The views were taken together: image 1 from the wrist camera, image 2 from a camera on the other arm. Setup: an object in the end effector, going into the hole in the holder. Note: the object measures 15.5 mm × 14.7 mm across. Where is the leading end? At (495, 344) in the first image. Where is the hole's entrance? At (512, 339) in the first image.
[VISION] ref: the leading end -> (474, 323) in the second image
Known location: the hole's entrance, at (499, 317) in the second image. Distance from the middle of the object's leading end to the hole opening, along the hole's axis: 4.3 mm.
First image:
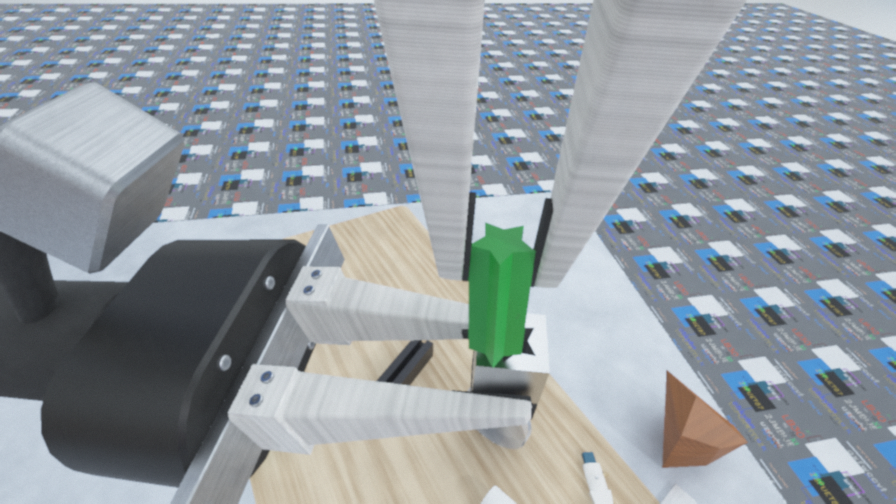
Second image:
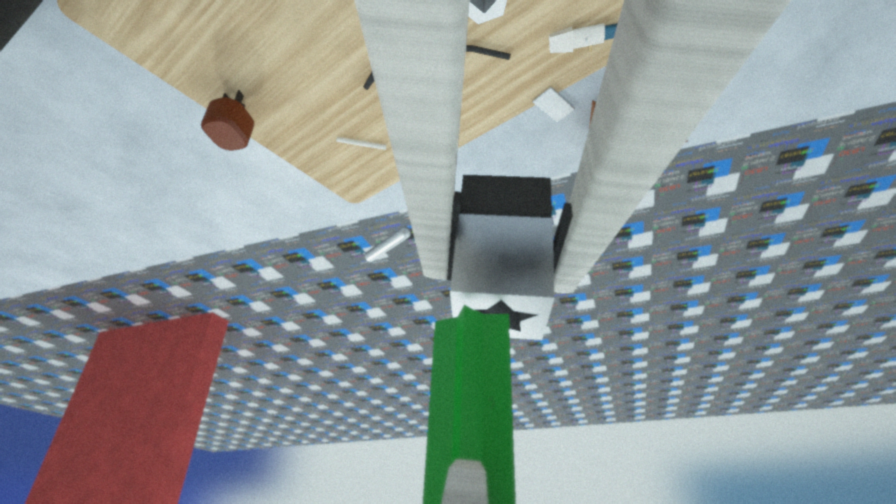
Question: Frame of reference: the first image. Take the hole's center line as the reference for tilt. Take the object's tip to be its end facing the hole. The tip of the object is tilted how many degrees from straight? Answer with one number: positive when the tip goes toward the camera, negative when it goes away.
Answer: +2.5°

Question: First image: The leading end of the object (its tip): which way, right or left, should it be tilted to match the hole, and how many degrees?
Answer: Left, 4.2°

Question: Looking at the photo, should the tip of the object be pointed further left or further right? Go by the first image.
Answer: It should be pointed further left.

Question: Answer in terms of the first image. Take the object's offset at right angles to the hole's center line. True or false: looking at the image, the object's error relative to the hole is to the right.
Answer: False

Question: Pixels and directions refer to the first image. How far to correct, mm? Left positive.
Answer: -4.6 mm

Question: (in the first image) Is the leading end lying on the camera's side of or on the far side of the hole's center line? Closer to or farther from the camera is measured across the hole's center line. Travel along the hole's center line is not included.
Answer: camera's side

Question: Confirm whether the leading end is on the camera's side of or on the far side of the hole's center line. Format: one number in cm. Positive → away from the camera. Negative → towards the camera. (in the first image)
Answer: -0.62

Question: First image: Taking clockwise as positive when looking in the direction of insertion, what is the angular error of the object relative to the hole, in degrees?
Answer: -13.7°

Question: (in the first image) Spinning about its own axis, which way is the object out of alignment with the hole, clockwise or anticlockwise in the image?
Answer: It's out anticlockwise.
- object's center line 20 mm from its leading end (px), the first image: (498, 299)
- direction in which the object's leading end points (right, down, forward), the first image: [0.03, 0.74, 0.68]
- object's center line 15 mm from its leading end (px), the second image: (473, 395)
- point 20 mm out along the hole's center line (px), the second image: (495, 410)
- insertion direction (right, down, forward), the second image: [0.10, -0.84, 0.54]
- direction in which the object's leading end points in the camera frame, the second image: [0.05, -0.80, 0.59]
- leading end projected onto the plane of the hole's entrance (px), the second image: (475, 304)
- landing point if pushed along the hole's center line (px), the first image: (493, 352)

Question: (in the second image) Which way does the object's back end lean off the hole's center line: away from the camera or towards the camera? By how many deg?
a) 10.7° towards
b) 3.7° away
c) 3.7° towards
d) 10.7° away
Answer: c

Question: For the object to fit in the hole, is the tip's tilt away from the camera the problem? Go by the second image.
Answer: Yes
